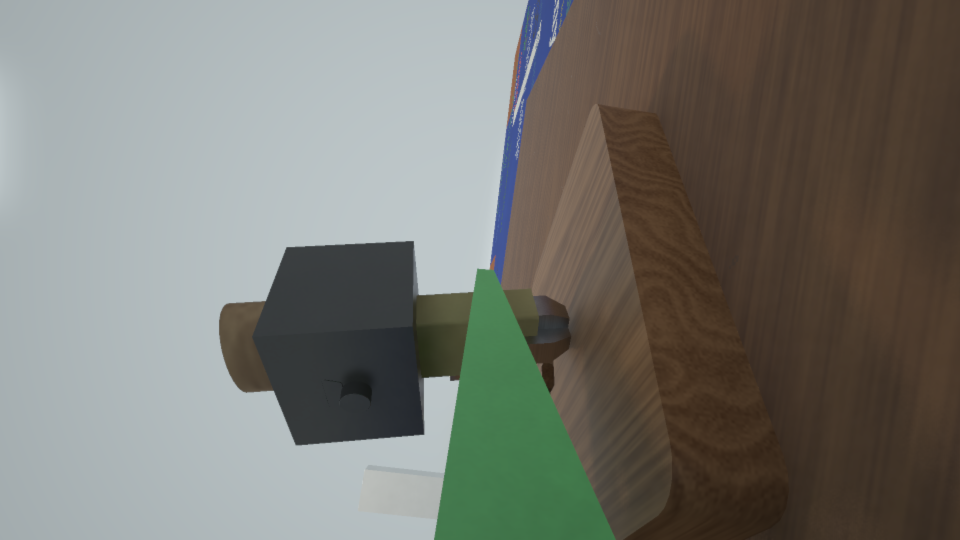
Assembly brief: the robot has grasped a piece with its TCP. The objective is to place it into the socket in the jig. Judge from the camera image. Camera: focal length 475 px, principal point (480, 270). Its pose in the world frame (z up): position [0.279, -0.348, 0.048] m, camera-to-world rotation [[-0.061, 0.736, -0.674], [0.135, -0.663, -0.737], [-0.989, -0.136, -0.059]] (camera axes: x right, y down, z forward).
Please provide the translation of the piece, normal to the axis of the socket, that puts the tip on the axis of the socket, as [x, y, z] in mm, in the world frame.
[1.8, -26.9, 0.0]
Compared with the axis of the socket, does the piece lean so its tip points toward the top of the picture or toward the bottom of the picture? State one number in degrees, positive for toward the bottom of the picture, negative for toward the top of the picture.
-11
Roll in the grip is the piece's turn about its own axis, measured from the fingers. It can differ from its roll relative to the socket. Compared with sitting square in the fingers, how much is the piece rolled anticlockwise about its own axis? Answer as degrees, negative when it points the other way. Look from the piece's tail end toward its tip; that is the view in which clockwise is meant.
-9
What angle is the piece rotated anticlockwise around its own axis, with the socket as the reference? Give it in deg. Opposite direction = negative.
11
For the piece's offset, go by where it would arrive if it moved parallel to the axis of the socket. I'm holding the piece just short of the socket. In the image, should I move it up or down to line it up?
down
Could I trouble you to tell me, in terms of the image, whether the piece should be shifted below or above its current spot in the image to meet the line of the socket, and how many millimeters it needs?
Below, 16 mm
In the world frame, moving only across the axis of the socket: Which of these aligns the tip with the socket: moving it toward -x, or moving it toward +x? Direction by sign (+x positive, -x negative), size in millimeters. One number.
2
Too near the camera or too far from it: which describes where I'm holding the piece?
Too near the camera.
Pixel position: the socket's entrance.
(546, 385)
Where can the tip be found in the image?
(564, 327)
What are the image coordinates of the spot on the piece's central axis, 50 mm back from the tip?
(364, 340)
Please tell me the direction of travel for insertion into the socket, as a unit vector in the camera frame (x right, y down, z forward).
[0.99, 0.14, 0.06]
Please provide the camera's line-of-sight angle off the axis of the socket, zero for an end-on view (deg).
77 deg
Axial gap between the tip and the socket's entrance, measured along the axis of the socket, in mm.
2 mm
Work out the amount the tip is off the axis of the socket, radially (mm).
27 mm
